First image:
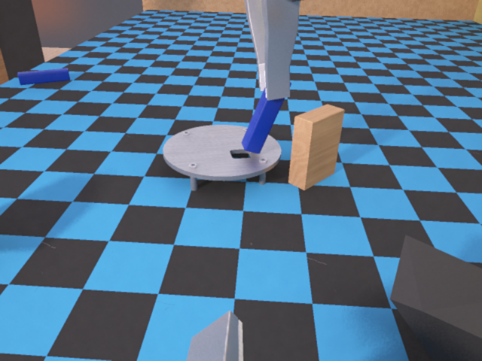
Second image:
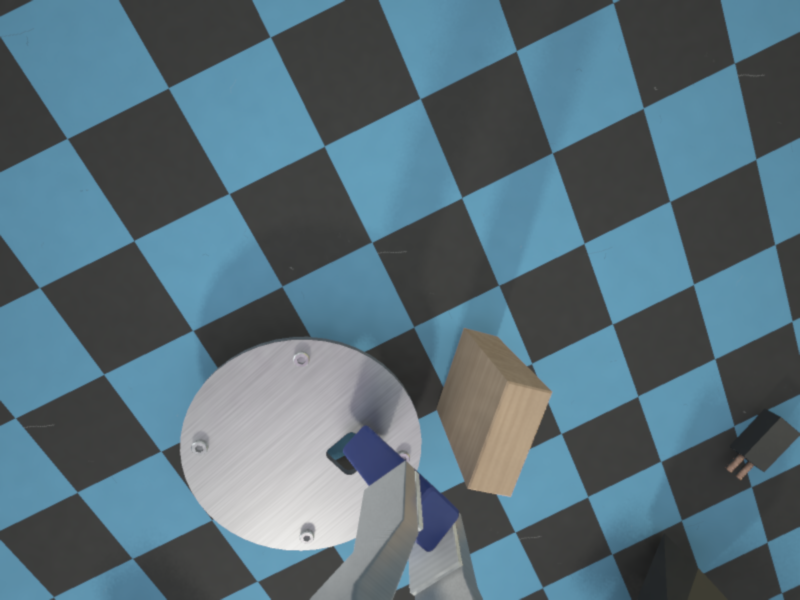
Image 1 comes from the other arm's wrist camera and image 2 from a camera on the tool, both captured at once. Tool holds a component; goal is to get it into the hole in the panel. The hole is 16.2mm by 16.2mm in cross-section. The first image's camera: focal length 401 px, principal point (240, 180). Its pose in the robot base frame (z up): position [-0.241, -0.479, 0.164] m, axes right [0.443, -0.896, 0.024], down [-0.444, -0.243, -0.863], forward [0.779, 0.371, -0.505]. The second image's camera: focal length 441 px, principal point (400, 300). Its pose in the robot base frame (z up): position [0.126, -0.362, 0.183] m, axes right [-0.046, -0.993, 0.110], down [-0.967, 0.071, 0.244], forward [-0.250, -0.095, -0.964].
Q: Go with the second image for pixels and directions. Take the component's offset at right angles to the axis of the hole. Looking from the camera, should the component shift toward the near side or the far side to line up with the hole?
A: Far side
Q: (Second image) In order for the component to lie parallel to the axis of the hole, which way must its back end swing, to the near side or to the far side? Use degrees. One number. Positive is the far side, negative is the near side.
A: 12
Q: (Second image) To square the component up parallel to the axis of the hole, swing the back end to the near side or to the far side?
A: far side
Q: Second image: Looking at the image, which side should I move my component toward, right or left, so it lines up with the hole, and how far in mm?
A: Left, 5.7 mm
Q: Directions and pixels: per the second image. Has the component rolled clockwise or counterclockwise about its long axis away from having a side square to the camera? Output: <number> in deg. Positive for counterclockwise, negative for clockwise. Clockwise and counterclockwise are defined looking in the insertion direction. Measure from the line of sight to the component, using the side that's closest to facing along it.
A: 3
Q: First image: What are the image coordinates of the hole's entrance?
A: (240, 153)
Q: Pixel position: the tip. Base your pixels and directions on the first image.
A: (250, 148)
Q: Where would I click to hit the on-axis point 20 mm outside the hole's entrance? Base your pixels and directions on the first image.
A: (241, 130)
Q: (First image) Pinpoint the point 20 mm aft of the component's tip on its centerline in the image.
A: (259, 126)
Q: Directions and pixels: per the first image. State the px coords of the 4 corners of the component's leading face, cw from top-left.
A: (241, 143), (255, 147), (258, 154), (244, 150)
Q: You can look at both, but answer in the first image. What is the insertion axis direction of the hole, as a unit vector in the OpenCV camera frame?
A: [-0.02, 0.86, 0.51]
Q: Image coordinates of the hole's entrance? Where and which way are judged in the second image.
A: (350, 453)
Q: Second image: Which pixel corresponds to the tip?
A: (364, 447)
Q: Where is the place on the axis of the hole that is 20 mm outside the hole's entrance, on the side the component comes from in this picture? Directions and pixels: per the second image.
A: (350, 485)
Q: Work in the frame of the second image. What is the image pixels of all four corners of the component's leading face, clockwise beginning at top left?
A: (364, 425), (384, 444), (363, 469), (342, 449)
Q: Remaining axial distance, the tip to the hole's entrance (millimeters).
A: 3.9 mm
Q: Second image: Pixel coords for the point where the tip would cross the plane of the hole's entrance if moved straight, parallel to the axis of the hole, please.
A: (363, 442)
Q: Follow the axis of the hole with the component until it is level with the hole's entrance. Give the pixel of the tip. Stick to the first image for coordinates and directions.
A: (250, 153)
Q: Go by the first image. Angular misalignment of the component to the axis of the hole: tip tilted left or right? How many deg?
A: 20 degrees left
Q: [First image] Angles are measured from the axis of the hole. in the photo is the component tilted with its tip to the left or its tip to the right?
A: left
